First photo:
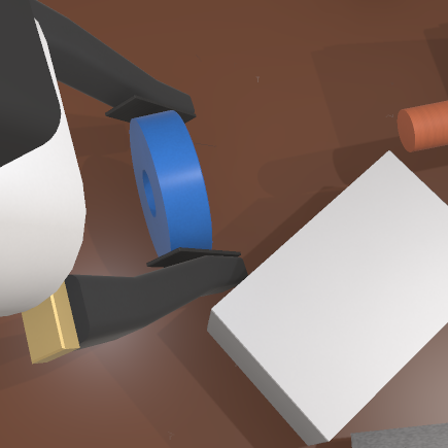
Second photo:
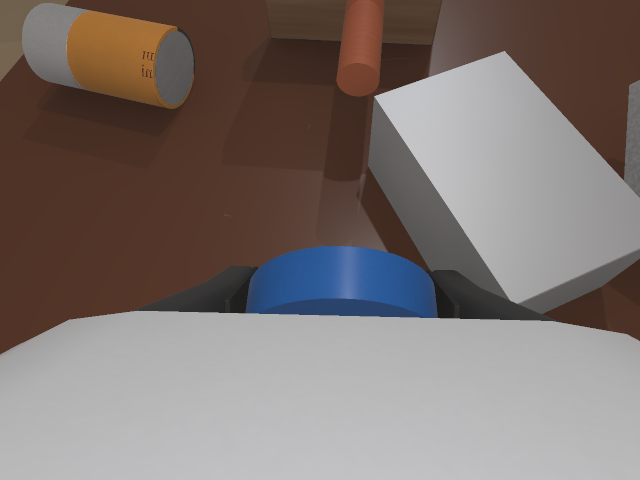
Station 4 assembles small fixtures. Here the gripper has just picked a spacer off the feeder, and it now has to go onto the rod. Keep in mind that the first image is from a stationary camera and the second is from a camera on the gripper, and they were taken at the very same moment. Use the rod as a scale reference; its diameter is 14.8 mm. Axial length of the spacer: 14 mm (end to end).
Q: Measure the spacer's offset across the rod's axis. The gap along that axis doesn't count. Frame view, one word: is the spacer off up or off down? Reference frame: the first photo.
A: down
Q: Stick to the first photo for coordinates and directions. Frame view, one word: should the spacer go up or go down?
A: up
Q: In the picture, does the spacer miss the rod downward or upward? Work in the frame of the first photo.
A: It misses downward in the picture.
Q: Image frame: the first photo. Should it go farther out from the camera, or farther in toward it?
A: Farther in toward the camera, 7.4 mm.
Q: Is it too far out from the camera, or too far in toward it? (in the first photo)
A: Too far out from the camera, 7.4 mm.
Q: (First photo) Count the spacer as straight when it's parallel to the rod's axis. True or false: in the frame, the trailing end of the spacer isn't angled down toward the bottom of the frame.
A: False
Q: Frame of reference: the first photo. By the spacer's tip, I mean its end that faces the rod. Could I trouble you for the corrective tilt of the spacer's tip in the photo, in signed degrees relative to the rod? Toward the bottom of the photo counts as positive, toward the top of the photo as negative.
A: +2°
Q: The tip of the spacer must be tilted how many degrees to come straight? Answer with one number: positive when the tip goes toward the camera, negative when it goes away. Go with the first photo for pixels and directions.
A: +6°
